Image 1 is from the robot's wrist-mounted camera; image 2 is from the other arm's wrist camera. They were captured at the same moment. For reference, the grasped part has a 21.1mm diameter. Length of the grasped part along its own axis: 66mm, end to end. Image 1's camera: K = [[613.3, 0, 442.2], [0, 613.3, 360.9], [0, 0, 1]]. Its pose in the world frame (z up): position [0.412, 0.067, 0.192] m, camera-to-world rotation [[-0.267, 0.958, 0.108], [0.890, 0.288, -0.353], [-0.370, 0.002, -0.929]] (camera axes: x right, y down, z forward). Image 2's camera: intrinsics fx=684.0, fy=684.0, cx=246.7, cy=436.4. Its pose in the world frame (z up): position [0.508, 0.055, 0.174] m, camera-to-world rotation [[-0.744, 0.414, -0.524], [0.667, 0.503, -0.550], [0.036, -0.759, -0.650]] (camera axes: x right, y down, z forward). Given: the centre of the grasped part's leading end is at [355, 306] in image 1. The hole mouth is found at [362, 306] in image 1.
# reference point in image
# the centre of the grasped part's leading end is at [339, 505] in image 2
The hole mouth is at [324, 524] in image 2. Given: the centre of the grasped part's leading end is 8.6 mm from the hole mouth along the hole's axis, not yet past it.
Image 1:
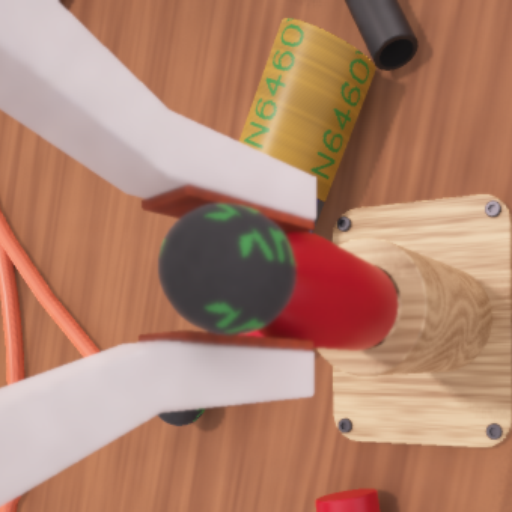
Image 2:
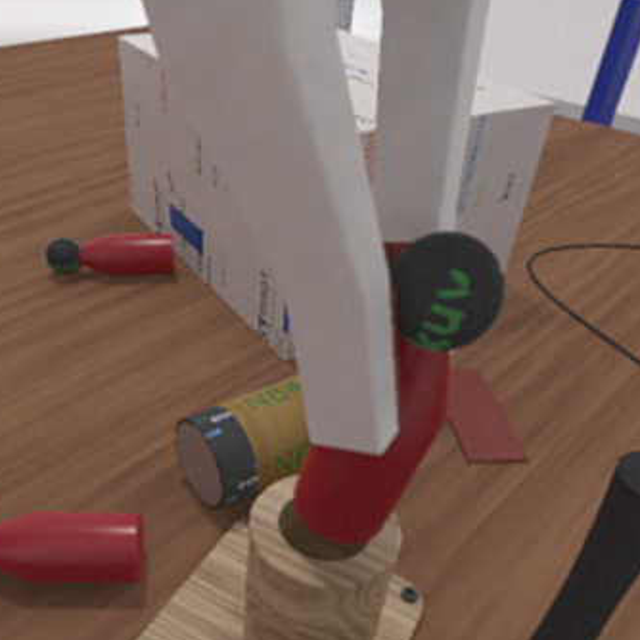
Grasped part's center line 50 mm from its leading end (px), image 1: [250, 276]
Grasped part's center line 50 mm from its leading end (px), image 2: [427, 323]
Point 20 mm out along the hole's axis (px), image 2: [335, 460]
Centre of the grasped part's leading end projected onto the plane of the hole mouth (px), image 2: [334, 531]
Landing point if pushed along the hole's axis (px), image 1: [372, 308]
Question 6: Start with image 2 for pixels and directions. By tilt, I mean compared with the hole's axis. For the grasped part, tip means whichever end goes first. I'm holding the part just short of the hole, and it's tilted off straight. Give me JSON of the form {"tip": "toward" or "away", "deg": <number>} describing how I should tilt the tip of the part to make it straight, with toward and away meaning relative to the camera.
{"tip": "toward", "deg": 3}
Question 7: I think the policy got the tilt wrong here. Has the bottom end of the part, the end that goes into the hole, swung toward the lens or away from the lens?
away
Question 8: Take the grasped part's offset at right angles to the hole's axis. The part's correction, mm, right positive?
-2 mm
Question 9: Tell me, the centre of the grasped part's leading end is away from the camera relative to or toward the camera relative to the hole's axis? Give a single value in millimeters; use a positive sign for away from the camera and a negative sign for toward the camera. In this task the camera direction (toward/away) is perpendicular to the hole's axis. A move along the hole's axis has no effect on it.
-2
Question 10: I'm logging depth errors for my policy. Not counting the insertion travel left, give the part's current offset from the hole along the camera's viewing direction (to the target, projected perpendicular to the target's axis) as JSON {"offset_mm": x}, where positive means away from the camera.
{"offset_mm": -2}
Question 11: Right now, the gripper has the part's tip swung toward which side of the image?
Left
